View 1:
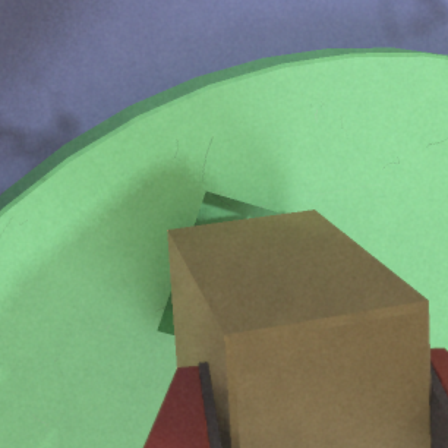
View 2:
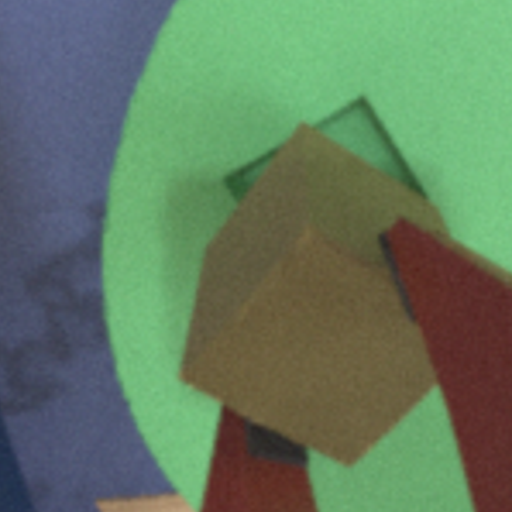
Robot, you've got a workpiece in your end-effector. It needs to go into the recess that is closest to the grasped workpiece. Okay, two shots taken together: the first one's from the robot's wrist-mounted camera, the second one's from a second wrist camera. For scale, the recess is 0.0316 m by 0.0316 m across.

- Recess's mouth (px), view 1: (248, 279)
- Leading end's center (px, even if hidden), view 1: (245, 290)
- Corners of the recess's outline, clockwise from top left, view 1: (205, 191), (337, 229), (289, 363), (156, 331)
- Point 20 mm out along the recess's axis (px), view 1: (282, 325)
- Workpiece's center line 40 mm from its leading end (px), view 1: (328, 411)
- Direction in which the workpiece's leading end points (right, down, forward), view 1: [-0.19, -0.10, 0.98]
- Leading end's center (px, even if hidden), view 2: (321, 227)
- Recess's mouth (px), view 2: (334, 202)
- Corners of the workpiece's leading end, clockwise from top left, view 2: (303, 125), (430, 206), (336, 317), (212, 244)
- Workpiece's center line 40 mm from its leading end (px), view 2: (332, 352)
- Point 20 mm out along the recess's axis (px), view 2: (341, 251)
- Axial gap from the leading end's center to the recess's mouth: 7.1 mm
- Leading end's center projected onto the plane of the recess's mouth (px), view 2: (319, 210)
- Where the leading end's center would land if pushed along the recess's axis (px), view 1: (235, 275)

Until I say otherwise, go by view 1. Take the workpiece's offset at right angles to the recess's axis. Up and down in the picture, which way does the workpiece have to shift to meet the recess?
Down

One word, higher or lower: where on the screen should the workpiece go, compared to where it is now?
lower

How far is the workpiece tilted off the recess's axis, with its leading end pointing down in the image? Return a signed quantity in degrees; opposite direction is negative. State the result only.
0

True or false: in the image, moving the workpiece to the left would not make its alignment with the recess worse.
False

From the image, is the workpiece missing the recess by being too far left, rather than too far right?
Yes

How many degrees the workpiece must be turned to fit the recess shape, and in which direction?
23° clockwise

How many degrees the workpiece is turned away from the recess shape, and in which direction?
23° counterclockwise
